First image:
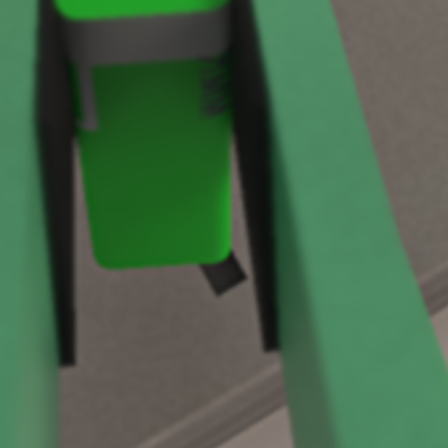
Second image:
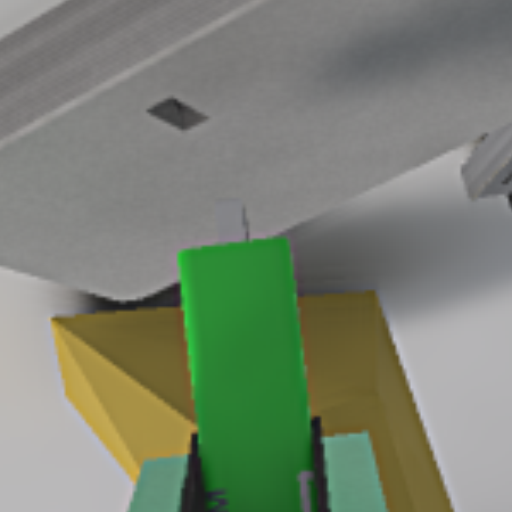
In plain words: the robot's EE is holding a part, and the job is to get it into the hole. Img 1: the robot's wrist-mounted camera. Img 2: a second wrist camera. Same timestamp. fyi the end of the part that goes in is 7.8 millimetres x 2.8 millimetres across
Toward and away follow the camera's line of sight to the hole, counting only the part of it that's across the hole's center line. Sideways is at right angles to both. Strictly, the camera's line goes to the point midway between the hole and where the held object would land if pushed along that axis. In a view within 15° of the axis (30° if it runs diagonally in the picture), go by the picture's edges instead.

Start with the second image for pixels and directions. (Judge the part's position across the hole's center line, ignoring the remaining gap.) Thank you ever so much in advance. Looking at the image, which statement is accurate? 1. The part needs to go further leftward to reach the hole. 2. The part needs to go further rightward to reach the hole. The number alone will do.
1
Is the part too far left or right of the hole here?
right
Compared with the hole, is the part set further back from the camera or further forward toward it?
Further forward
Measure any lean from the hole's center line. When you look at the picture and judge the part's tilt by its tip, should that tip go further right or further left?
The tip should go further left.
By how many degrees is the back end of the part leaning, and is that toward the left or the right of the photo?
10.0°, toward the left.
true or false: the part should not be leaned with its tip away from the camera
false
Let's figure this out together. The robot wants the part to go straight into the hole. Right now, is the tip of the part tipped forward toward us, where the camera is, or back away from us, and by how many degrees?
Forward toward us, 4.0 degrees.
